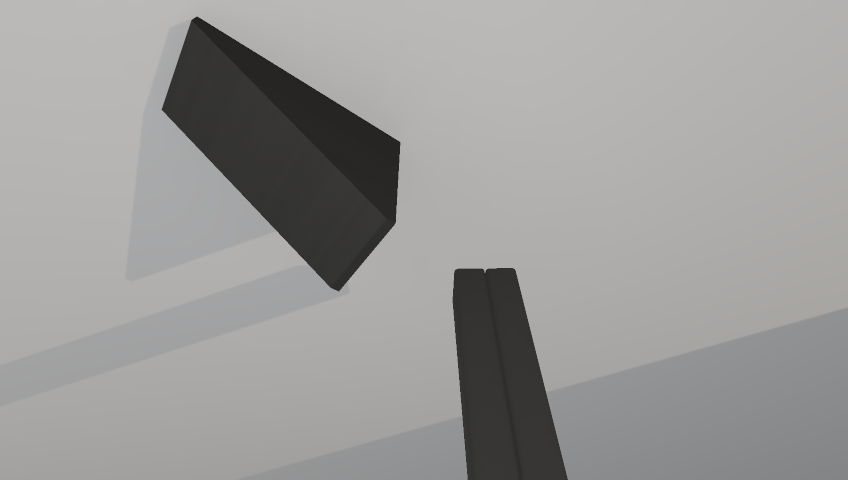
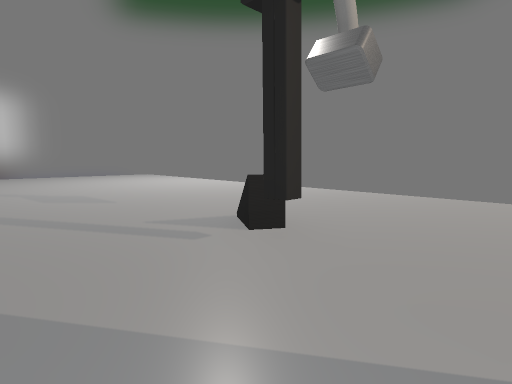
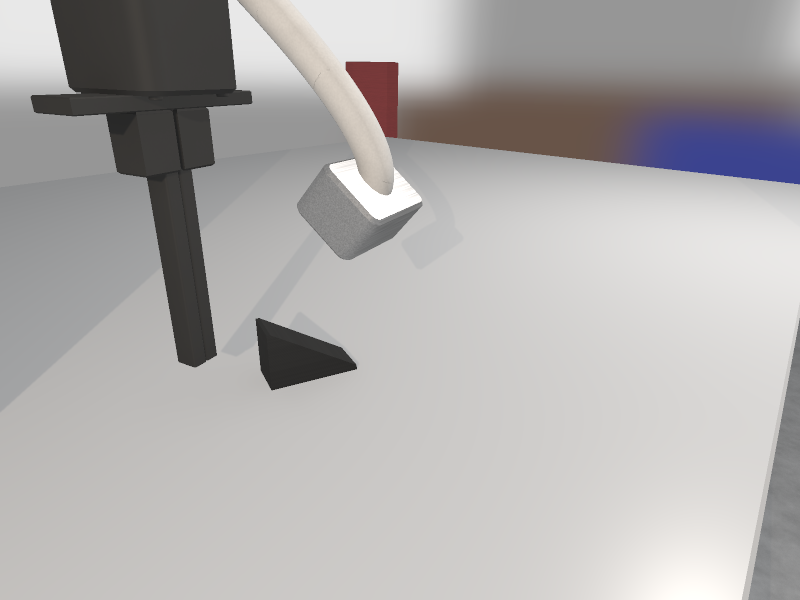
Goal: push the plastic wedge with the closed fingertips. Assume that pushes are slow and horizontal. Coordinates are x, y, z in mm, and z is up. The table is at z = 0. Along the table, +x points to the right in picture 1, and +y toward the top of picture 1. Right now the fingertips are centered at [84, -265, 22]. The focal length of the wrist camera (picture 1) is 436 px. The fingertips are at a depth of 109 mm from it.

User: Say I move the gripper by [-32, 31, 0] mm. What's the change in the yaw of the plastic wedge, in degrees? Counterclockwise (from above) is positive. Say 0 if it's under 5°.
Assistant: 23
